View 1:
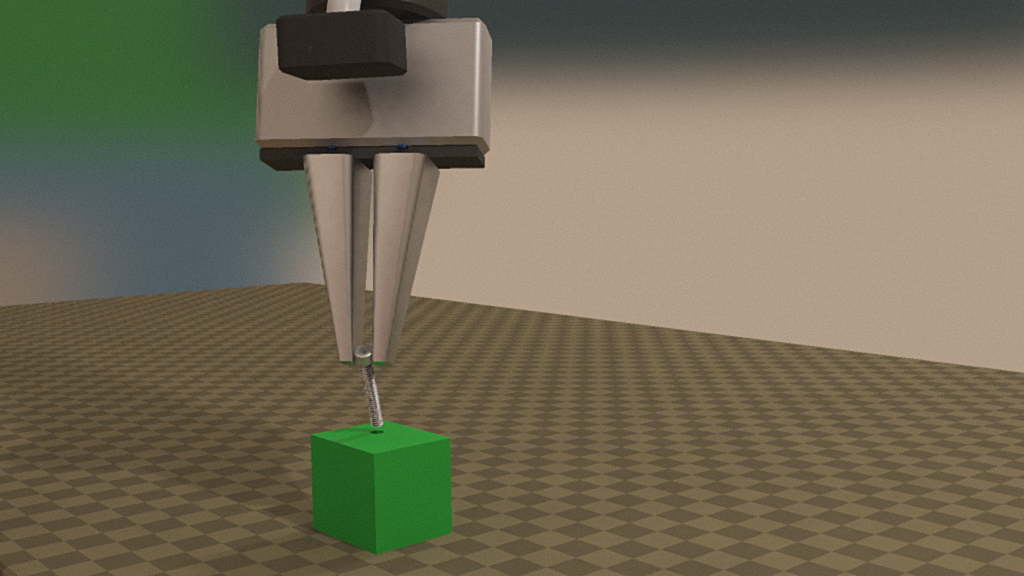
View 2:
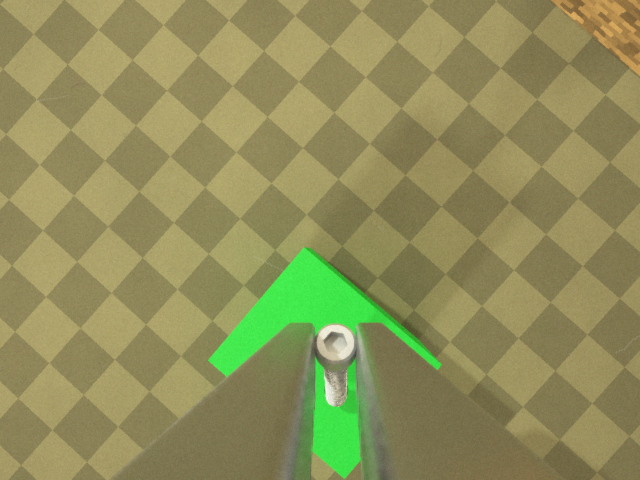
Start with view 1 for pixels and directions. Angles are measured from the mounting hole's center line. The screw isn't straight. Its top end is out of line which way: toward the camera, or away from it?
toward
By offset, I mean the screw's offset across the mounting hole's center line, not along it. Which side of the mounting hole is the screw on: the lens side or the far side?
the far side
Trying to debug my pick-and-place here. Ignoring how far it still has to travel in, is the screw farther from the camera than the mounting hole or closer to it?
Farther
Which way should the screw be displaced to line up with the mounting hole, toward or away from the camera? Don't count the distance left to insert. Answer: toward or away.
toward
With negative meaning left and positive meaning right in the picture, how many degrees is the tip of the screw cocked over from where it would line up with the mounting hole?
7°
